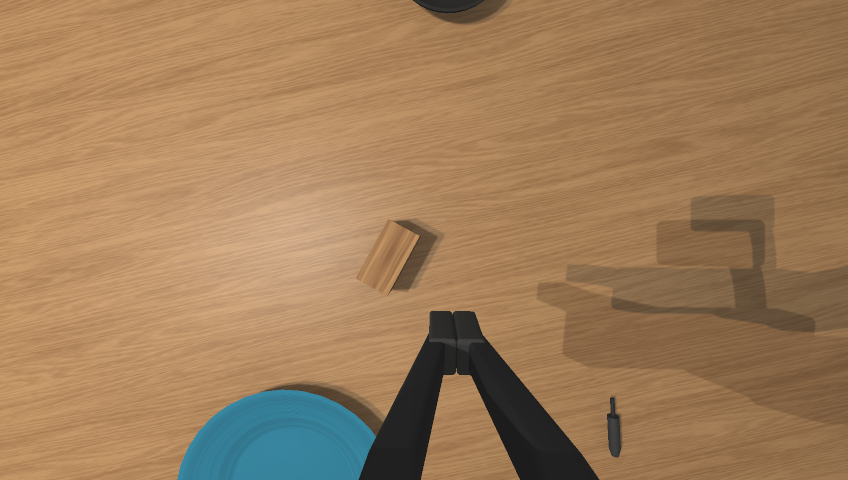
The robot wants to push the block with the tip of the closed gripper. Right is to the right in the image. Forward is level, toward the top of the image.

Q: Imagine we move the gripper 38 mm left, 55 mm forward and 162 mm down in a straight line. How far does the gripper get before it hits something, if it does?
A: About 155 mm
